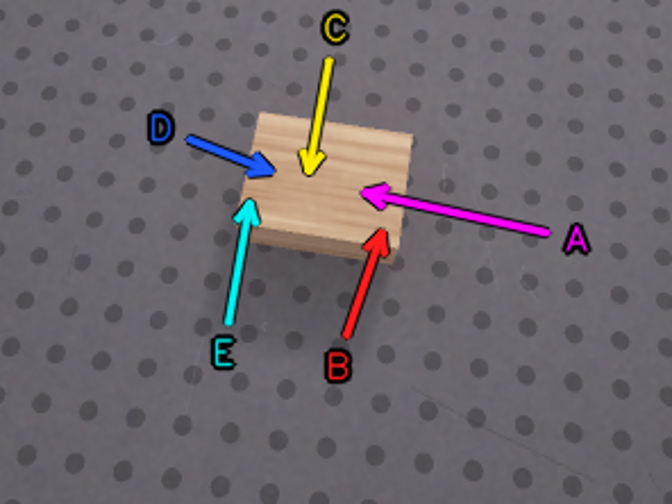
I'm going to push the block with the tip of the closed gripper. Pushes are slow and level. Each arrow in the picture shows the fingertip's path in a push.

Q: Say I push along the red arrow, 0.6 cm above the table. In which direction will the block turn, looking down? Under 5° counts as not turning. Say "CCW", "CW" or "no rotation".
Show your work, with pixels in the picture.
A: The push goes from (346, 335) to (381, 233).
In the picture, it goes mostly up.
The center of mass is at (326, 188).
The push's line passes right of the center of mass.
Pushing up, right of the center of mass, turns it counterclockwise.
Answer: CCW
